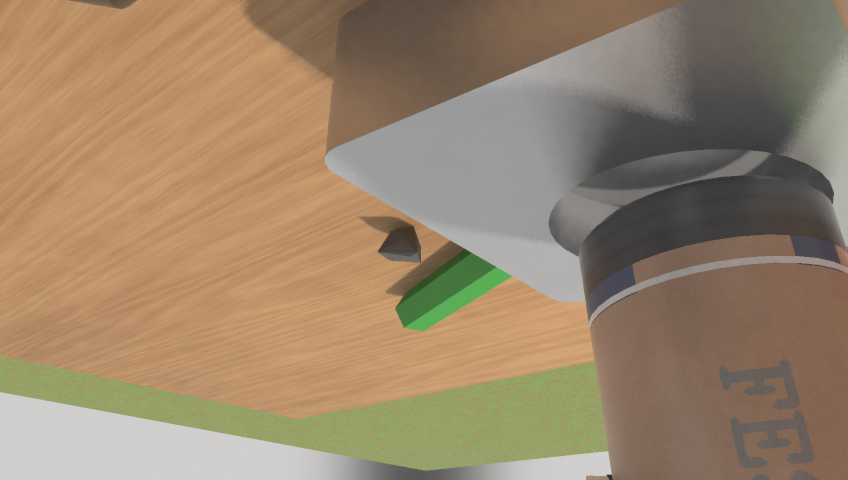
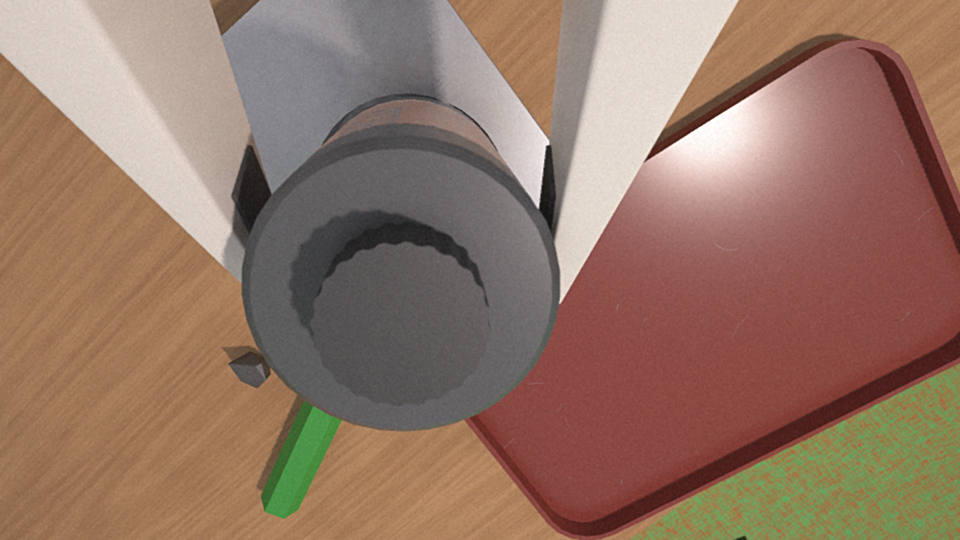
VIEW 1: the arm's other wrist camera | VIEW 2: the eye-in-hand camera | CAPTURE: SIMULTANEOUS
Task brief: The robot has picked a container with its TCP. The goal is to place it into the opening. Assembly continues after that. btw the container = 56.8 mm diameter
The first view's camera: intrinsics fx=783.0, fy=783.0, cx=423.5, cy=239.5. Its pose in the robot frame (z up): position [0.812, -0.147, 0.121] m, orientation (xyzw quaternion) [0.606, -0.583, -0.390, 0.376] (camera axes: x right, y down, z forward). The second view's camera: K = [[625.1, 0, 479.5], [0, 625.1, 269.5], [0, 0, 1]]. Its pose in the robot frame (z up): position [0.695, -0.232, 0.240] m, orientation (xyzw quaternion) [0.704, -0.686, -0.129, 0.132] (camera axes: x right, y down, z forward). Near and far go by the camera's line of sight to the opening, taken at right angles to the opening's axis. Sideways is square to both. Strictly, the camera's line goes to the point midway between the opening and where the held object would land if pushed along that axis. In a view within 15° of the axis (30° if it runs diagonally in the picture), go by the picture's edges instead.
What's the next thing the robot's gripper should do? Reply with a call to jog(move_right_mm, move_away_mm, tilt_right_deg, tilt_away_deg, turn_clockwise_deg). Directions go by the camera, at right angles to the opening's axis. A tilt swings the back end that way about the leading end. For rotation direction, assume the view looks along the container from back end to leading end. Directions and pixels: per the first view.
jog(-3.0, 3.1, -5, 0, 0)
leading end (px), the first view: [699, 233]
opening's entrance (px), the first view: [684, 219]
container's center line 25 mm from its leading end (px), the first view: [722, 334]
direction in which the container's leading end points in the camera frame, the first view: [-0.05, -0.89, 0.45]
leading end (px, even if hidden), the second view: [413, 186]
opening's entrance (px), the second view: [410, 194]
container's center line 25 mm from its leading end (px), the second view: [412, 204]
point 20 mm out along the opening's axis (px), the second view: [403, 210]
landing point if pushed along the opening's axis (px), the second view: [415, 182]
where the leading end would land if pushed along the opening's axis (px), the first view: [696, 212]
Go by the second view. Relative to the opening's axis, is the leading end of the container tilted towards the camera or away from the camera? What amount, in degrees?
4 degrees away
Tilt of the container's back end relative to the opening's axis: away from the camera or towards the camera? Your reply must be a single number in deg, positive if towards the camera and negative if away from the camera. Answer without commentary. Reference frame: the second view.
4
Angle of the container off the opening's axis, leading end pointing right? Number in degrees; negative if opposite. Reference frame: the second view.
-4
